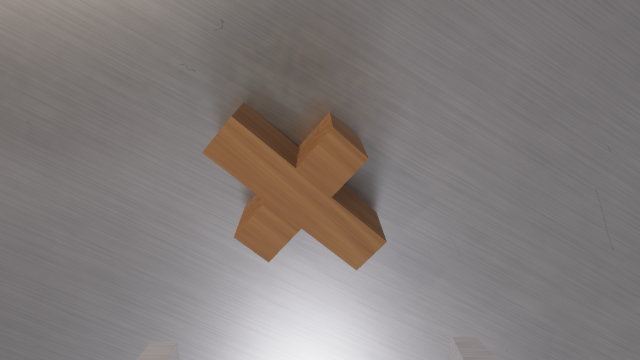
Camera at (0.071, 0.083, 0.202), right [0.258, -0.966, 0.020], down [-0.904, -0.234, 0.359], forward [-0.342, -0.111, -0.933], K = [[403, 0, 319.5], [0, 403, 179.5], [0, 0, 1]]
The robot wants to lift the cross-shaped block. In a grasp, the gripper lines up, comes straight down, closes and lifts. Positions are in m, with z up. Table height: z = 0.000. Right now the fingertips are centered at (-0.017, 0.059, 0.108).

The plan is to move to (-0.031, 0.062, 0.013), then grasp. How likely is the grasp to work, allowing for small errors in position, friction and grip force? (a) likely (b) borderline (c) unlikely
b

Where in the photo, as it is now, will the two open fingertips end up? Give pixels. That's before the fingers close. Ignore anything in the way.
(224, 236) and (377, 234)
